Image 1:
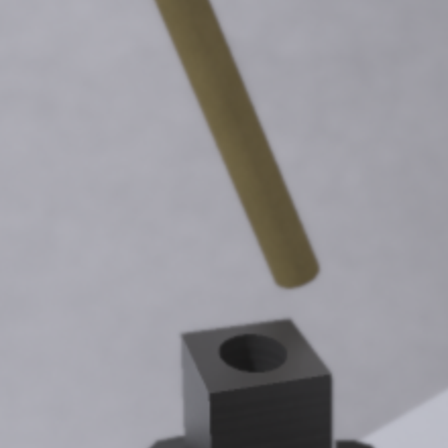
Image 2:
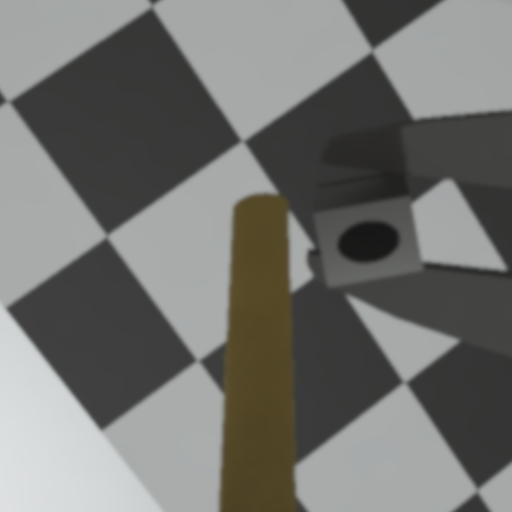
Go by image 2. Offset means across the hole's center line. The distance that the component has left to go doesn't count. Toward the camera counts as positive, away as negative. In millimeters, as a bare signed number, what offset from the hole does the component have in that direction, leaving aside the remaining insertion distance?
4.8
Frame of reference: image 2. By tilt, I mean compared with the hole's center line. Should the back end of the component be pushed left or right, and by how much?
Left, 4°
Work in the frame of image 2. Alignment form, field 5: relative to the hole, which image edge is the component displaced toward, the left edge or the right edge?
Left edge
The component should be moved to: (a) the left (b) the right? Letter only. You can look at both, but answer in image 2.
b
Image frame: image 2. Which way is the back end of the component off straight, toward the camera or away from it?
Away from the camera, by 20°.
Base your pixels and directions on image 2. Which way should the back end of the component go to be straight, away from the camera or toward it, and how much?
Toward the camera, 20 degrees.
